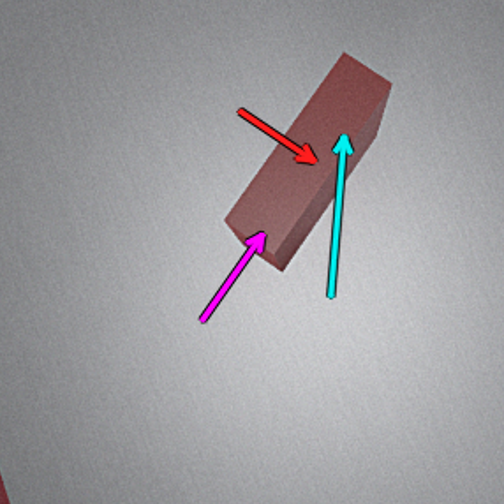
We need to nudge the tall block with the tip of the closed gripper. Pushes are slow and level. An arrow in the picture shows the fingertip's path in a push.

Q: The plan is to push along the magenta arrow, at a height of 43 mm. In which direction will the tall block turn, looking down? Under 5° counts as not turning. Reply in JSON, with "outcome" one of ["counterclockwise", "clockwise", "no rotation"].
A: {"outcome": "no rotation"}
